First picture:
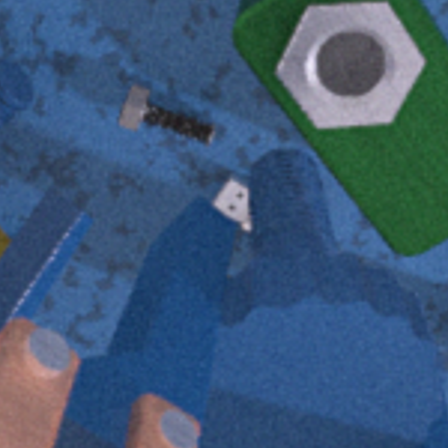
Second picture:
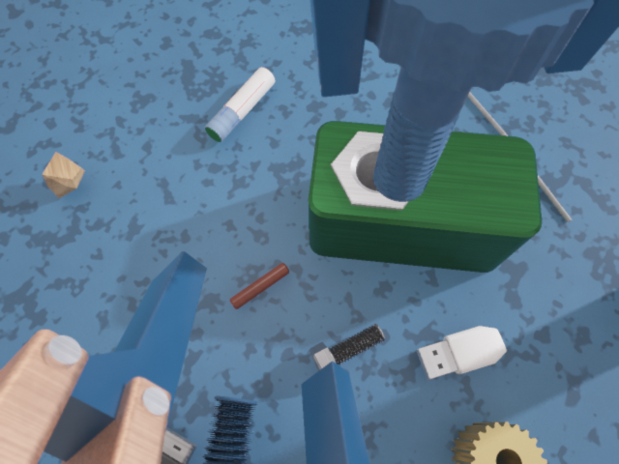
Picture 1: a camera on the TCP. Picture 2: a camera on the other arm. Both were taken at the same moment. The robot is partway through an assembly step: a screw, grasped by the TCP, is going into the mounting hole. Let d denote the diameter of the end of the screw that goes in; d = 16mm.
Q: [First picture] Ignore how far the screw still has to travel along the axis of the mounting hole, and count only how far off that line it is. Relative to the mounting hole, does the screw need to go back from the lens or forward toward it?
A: Forward toward the lens, 13.2 mm.
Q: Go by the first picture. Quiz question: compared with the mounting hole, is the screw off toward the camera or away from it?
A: Away from it
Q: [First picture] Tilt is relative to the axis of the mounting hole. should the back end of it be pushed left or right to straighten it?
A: left
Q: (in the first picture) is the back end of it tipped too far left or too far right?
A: right
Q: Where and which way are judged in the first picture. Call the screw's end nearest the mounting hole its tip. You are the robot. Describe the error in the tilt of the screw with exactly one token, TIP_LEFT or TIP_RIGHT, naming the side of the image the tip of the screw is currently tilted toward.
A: TIP_LEFT
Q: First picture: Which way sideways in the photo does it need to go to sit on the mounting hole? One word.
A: right
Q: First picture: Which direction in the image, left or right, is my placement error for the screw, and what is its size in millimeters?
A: Left, 16.4 mm
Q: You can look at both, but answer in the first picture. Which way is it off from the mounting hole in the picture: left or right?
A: Left
